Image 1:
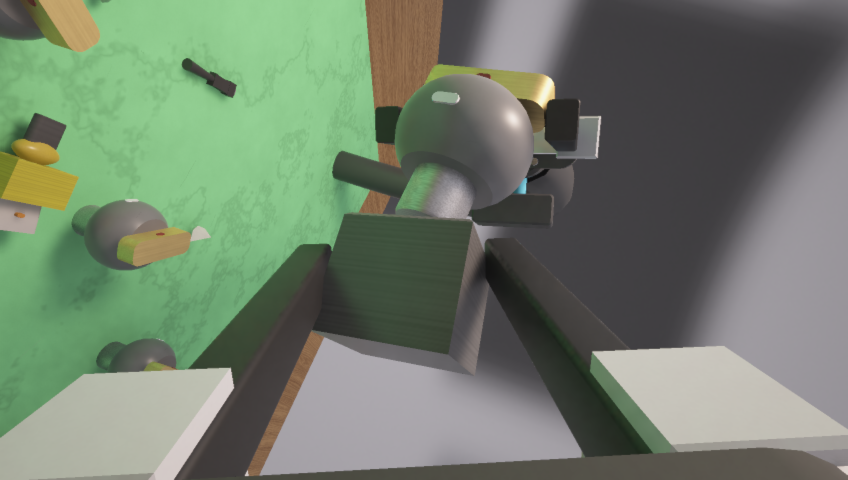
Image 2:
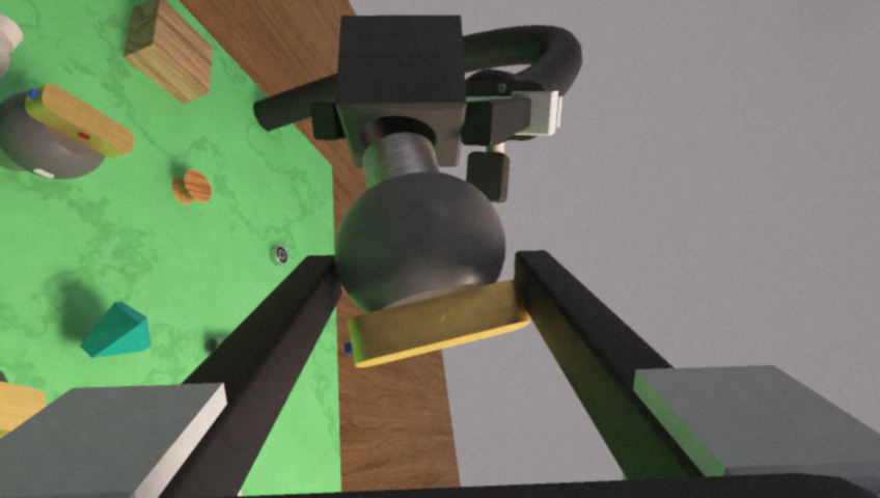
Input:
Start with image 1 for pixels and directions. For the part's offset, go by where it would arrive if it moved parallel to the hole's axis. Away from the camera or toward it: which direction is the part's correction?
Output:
Toward the camera.
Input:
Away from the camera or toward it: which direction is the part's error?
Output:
Away from the camera.
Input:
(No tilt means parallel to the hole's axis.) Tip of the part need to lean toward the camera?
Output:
Yes
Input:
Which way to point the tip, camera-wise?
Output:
Toward the camera.
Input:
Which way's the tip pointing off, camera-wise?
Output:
Away from the camera.
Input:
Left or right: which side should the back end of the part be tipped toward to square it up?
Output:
Left
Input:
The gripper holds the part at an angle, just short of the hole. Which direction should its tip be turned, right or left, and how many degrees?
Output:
Right, 11 degrees
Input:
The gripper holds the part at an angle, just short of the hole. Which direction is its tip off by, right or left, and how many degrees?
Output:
Left, 11 degrees
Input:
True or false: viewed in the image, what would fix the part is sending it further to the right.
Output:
False
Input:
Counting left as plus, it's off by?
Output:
-1 mm
